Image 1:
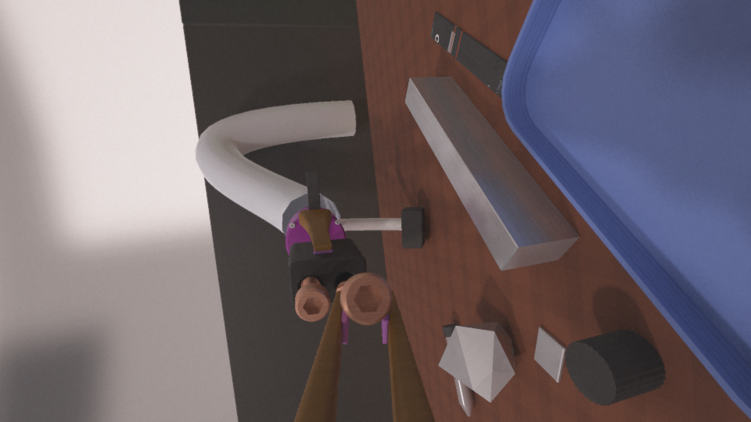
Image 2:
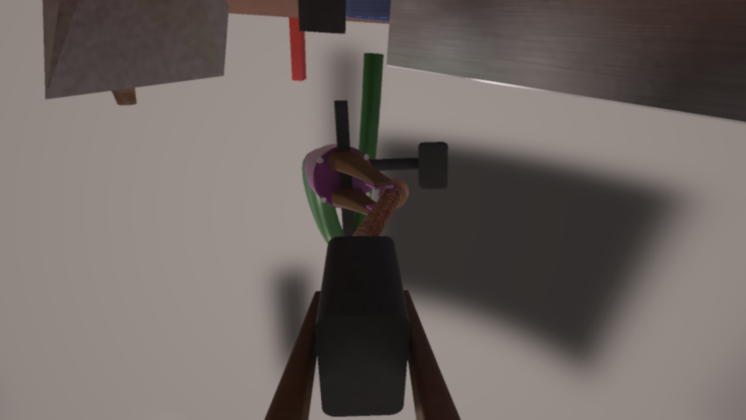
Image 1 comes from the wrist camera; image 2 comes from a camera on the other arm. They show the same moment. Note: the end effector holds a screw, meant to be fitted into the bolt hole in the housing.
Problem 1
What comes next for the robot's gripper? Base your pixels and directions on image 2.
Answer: Tilt the screw's rear end 20° to the left, pivoting on its tip. Move the screw 3.1 mm to the left and 2.9 mm nearer to the camera. Then guide it straight in.
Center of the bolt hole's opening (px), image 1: (346, 283)
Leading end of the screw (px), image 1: (346, 291)
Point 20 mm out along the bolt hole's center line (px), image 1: (351, 295)
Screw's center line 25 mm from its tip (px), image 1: (352, 293)
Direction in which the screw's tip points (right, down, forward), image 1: [-0.20, 0.19, 0.96]
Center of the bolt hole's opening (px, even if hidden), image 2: (356, 260)
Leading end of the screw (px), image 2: (362, 241)
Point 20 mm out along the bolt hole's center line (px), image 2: (356, 237)
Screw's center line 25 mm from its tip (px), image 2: (377, 219)
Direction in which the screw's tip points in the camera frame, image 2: [-0.30, 0.42, -0.86]
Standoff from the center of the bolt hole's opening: 20.8 mm
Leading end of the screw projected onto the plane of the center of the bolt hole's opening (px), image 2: (363, 266)
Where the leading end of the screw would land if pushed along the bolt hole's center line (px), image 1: (341, 278)

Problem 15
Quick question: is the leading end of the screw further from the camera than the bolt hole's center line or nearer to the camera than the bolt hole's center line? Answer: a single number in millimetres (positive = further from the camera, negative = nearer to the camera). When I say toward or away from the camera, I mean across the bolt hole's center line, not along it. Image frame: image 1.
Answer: -3.8

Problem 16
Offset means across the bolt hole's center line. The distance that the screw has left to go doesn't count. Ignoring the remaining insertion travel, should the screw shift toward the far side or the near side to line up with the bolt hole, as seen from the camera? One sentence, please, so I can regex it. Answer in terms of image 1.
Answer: It should shift toward the far side.
